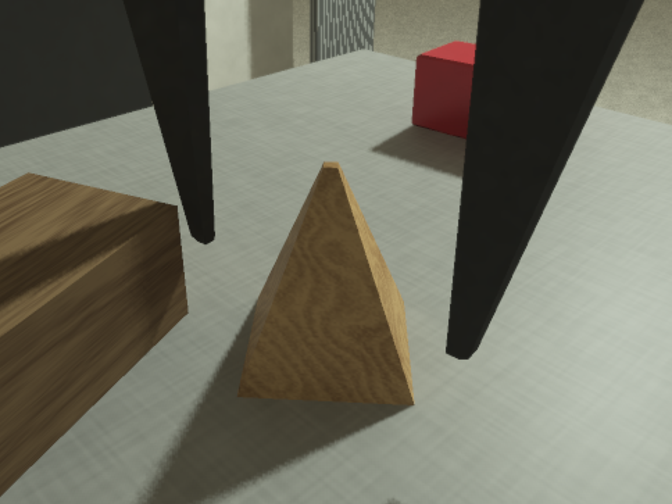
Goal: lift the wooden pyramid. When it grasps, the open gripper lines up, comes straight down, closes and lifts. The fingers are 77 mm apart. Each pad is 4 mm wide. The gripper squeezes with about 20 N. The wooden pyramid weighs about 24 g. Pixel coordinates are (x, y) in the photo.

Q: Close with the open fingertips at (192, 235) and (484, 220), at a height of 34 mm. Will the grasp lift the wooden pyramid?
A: Yes.
